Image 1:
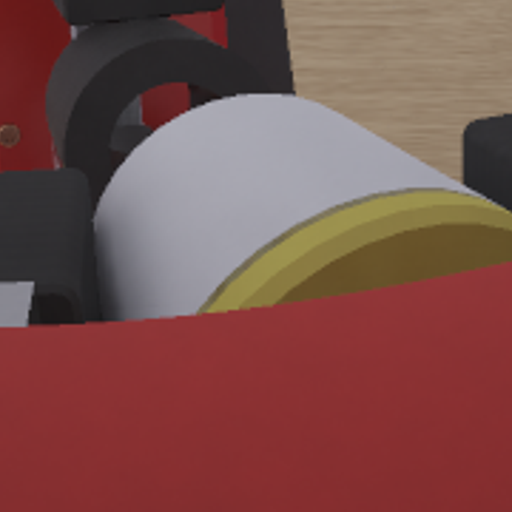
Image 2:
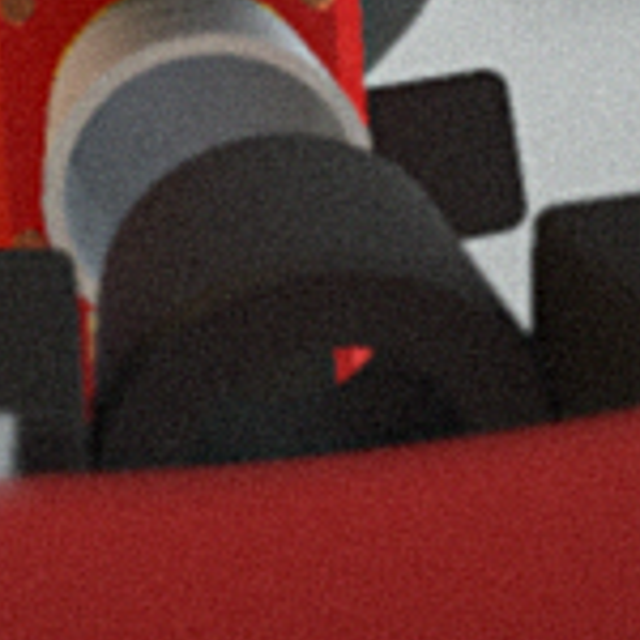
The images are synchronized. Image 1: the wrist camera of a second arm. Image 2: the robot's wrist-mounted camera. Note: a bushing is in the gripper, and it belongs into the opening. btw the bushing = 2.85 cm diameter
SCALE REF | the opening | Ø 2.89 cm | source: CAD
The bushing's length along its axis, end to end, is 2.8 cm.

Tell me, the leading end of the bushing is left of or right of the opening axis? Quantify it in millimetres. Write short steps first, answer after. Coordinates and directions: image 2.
Leading end at (280, 305), opening at (212, 197)
Gap along the axis ≈ 26.5 mm
Pushed straight in, it lands at (239, 200)
Its miss has a component of 24.4 px right
Scale that way ≈ 10.36 px/mm
Offset = 24.4 / 10.36 = 2.4 mm
Answer: right, 2.4 mm
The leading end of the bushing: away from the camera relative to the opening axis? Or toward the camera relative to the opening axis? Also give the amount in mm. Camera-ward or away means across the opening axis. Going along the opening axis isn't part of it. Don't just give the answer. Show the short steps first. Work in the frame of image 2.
Image 2: leading end at (280, 305), opening at (212, 197)
Image 1: leading end at (176, 147), opening at (250, 247)
Let g be the gap along the axis, d the offset away from image 2's camera, and s the offset to the right in image 2
s ≈ 2.4 mm
In image 2 it looks 9.9 mm out along the axis: 0.33 g + 0.94 d - 0.03 s = 9.9
In image 1 it looks 15.6 mm out along the axis: 0.51 g + 0.63 d + 0.58 s = 15.6
Solving: g = 26.1 mm, d = 1.5 mm
Answer: away, 1.5 mm
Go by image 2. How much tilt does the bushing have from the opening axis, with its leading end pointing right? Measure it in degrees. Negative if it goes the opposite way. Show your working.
Leading end at (280, 305)
20 mm back along its center line: (314, 419)
If it were straight, that would be at (327, 421)
The difference has a component of 10.9 px left
At about 15.73 px/mm, that's 10.9 / 15.73 = 0.7 mm
Its rear end leans asin(0.7 / 20) = 2° that way, so its leading end points right
Answer: 2
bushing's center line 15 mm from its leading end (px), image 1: (152, 120)
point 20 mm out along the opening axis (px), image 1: (196, 182)
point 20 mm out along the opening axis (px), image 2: (237, 271)
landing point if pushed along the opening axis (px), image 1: (243, 225)
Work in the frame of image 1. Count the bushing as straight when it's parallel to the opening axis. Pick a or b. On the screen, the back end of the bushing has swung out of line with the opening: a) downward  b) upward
a
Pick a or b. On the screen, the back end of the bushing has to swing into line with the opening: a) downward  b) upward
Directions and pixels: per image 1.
b
